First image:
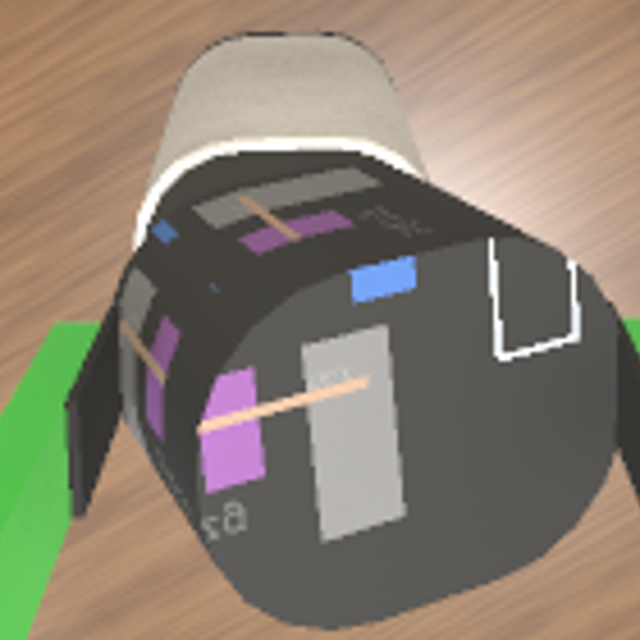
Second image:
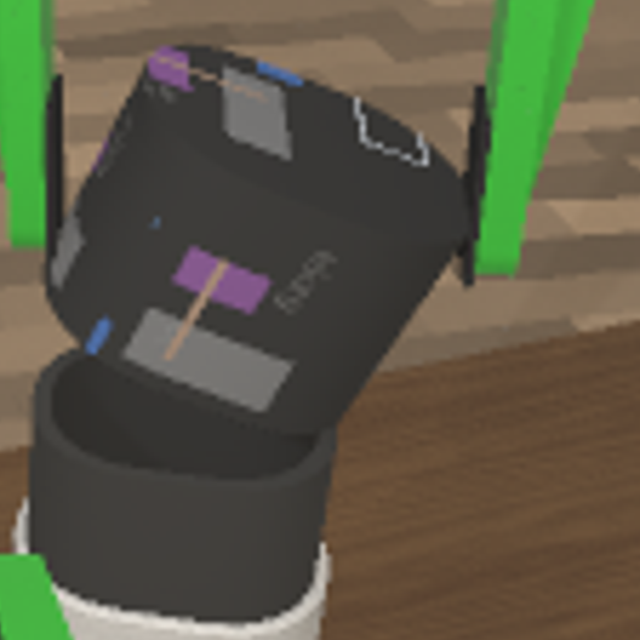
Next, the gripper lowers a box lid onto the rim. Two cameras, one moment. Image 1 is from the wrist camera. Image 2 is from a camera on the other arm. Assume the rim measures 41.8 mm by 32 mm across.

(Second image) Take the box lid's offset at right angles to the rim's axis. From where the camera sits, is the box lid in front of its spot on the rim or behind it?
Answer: behind
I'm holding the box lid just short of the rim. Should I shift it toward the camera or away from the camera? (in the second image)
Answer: I should shift it toward the camera.
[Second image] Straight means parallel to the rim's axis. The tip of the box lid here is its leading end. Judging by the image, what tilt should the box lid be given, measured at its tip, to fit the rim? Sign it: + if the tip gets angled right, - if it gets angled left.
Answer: 21°
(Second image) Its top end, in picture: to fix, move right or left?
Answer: left
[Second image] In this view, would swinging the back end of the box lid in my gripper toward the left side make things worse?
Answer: No
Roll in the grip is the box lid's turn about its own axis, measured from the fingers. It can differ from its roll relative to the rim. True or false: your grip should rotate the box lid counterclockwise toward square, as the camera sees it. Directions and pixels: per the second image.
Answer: False
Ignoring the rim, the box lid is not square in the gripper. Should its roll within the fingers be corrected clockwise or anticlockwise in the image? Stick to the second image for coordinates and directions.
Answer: Clockwise
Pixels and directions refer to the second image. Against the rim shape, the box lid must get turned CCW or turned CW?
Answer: CW
